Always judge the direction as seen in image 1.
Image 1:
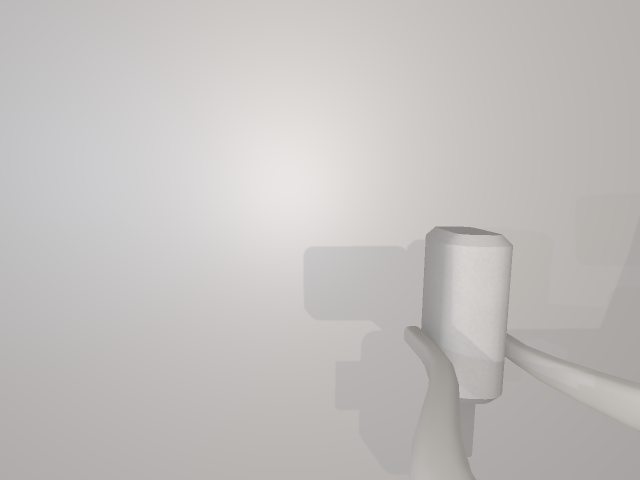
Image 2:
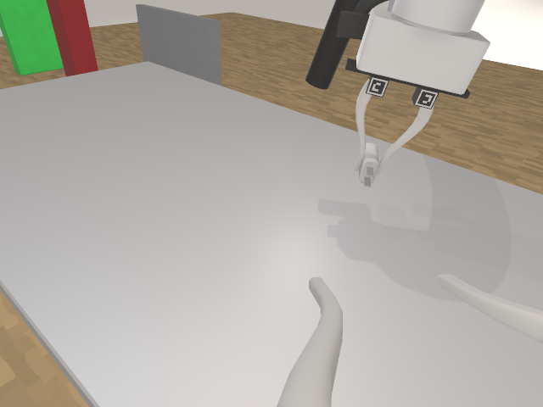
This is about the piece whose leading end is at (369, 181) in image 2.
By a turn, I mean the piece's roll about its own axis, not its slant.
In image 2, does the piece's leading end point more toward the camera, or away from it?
toward
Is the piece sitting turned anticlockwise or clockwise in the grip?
clockwise
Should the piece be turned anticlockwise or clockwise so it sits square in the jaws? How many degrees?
anticlockwise, 7 degrees
